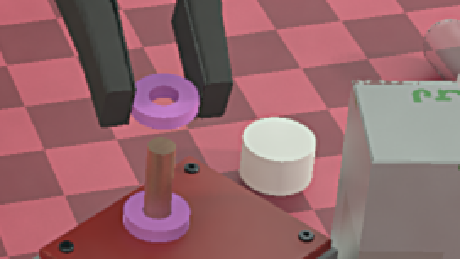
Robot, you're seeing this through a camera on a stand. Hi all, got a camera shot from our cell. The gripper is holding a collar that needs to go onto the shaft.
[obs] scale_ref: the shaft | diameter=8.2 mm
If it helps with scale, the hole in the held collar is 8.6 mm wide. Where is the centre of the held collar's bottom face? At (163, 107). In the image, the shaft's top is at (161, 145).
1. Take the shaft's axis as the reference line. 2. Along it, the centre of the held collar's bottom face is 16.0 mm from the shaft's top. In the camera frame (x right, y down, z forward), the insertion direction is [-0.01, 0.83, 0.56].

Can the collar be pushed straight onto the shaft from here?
Not yet. Swing the collar's top 2.8 degrees to the right and 4.9 degrees away from the viewer, pivoting on its leading end. Shift the collar 3.7 mm away from the viewer. Then guide it straight on.
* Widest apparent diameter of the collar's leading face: 69 px
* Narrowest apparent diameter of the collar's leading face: 44 px
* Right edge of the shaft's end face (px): (176, 147)
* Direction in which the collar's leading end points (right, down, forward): [0.05, 0.78, 0.63]
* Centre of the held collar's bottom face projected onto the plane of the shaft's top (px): (160, 153)
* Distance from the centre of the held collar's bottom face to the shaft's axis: 3.7 mm
